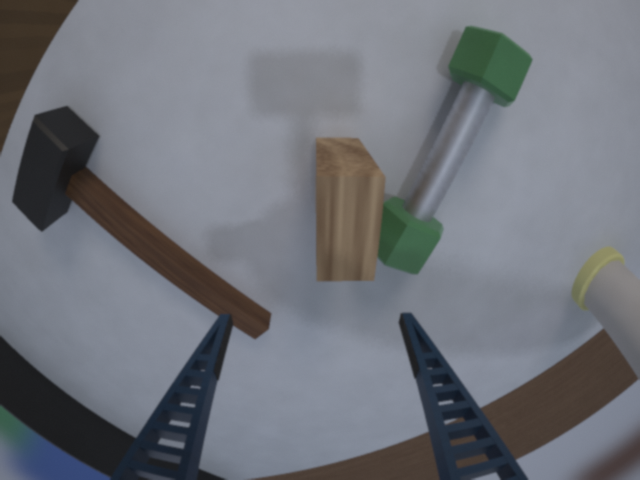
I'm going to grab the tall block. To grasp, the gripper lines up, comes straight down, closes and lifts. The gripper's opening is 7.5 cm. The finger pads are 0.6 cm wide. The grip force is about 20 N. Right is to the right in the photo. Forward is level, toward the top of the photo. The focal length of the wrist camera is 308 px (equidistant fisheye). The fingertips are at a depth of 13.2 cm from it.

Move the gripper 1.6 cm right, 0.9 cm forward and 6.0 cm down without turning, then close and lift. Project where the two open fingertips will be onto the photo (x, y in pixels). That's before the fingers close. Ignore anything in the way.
(278, 236) and (404, 235)

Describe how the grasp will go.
It's held firmly, and lifts cleanly.
